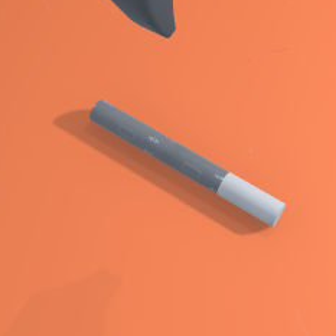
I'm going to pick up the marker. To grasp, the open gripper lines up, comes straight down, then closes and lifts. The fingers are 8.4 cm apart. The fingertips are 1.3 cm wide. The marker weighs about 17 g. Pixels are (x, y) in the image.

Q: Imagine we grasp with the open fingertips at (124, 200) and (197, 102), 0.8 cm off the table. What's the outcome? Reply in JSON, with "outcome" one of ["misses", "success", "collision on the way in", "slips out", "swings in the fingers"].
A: {"outcome": "success"}
